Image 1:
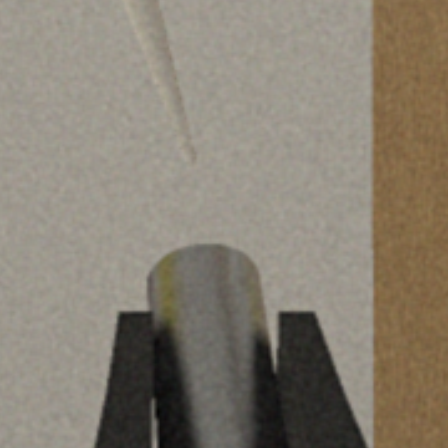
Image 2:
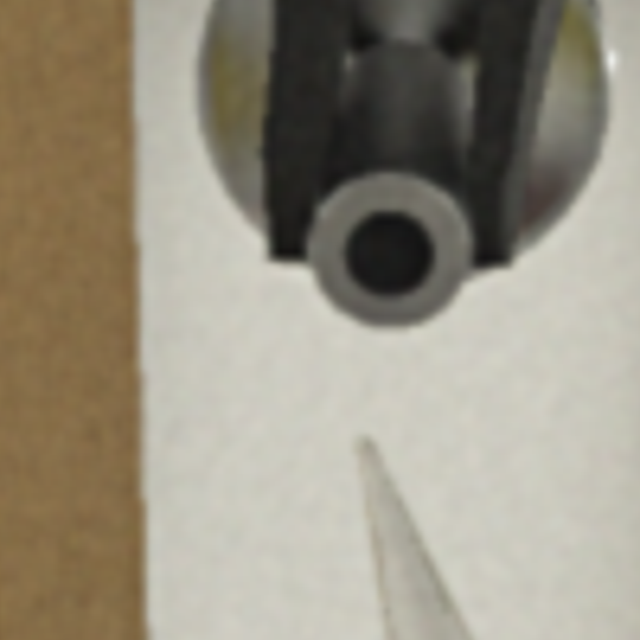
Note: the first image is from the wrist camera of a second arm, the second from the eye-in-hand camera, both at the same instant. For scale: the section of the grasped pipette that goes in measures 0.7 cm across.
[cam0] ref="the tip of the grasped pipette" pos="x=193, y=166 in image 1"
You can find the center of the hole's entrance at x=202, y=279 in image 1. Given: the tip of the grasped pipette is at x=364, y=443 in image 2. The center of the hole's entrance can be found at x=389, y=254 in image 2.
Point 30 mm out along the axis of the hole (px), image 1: x=183, y=114
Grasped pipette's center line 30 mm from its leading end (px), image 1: x=153, y=40
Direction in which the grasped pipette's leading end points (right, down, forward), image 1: [0.19, 0.56, -0.80]
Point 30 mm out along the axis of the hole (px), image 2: x=379, y=366
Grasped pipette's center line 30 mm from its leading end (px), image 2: x=412, y=593
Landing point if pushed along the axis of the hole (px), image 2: x=374, y=335
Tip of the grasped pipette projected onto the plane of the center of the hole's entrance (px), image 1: x=211, y=317
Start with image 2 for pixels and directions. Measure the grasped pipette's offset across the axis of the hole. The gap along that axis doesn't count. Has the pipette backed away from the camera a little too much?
Yes
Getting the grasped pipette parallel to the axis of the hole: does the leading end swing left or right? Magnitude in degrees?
Right, 8°
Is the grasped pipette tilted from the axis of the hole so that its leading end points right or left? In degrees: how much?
Left, 8°
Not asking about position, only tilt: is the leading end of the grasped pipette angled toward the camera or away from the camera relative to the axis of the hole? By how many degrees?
Away, 1°
